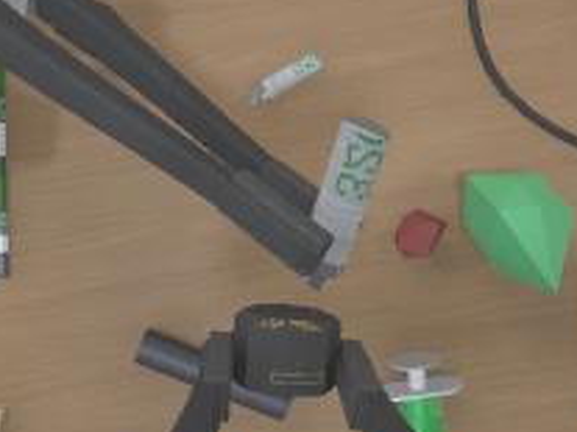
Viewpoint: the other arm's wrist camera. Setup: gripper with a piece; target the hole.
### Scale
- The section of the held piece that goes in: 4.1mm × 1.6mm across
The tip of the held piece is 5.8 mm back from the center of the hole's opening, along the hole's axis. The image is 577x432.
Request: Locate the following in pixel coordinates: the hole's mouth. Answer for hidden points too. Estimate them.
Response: [286, 310]
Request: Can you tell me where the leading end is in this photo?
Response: [312, 286]
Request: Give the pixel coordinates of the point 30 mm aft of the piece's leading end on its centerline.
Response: [351, 171]
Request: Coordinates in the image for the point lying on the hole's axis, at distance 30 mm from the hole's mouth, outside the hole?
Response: [298, 173]
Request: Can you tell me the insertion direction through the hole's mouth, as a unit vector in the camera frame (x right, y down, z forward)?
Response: [-0.07, 0.98, 0.16]
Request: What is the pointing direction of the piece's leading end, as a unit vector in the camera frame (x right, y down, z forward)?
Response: [-0.18, 0.72, 0.67]
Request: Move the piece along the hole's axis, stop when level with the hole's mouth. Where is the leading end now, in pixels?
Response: [310, 312]
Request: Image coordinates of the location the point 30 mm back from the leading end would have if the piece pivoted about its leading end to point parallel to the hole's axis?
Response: [325, 148]
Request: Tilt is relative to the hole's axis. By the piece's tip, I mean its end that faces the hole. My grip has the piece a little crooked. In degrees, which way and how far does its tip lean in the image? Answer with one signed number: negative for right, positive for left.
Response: 10°
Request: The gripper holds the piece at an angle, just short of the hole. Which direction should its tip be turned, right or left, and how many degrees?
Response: Right, 10 degrees
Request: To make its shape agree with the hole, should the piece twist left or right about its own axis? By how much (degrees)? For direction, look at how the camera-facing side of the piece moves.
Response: Unclear from this view: probably between 20° left and 49° right. I'd look again from closer, or from another side.
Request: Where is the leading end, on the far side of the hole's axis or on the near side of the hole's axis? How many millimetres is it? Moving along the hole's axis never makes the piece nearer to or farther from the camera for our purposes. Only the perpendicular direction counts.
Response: Can't tell exactly from this view: probably between 5 mm to the near side and 10 mm to the far side. A closer look or another angle would help.
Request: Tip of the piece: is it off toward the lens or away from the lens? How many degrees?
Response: Away from the lens, 33°
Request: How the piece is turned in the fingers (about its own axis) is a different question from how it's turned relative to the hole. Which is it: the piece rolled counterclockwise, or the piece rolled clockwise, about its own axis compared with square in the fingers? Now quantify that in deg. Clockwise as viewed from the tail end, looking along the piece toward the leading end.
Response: Unclear from this view: probably between 43° clockwise and 26° counterclockwise. I'd look again from closer, or from another side.
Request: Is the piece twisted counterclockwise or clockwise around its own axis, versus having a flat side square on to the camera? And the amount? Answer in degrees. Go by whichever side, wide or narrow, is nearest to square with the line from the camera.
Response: Hard to tell from this view: probably between 39° clockwise and 30° counterclockwise. A closer look or another angle would help.
